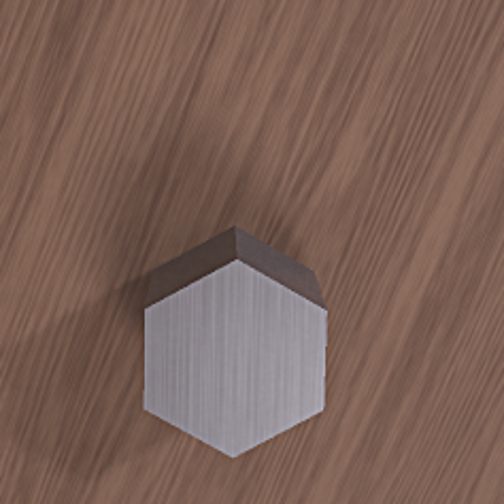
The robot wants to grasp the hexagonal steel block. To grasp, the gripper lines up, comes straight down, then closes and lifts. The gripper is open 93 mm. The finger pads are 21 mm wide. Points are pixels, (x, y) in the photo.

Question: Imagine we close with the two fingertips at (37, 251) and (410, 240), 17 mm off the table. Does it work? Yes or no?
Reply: No
